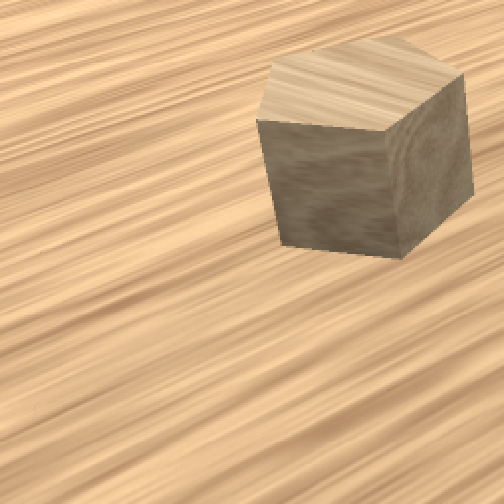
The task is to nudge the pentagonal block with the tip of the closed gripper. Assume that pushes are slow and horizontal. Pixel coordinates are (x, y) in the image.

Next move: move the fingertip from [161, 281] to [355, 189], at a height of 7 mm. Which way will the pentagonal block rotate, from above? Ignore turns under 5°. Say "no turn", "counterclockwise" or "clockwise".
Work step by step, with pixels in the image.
In the image, it goes mostly right.
The center of mass is at [364, 144]. Projected to the push's height, it's at [369, 182].
The push's line passes through the center of mass.
Pushing right, through the center of mass, slides it with almost no turn.
Answer: no turn
